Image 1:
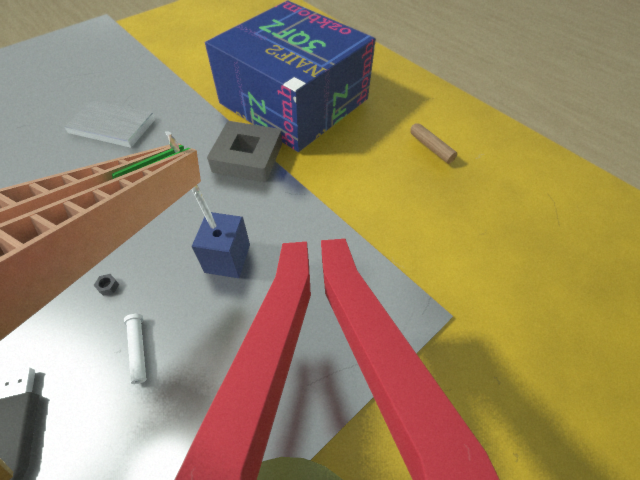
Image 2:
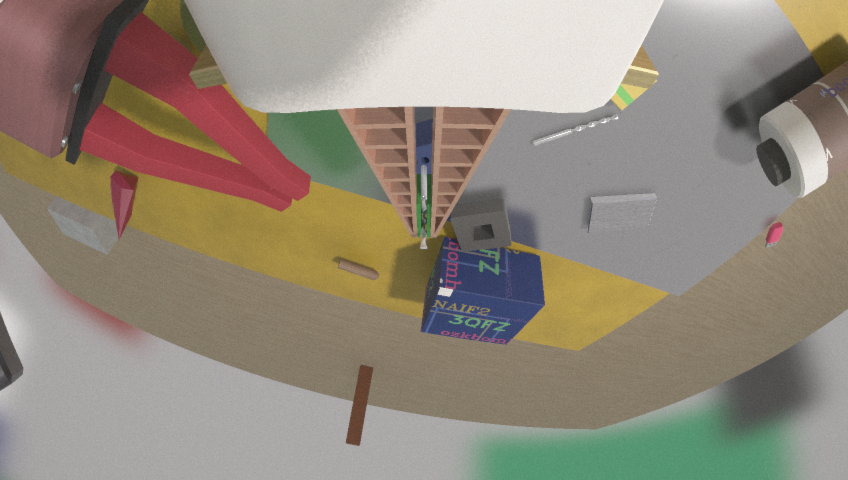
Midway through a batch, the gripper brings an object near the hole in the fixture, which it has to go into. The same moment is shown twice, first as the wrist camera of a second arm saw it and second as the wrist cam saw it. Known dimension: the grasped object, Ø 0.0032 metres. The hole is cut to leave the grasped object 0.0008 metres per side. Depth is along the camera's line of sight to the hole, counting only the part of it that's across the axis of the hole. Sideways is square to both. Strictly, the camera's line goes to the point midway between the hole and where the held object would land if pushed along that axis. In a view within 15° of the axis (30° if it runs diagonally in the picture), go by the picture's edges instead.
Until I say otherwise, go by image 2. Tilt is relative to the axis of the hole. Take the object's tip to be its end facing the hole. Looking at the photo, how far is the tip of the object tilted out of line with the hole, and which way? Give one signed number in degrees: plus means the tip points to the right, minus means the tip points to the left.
-6°
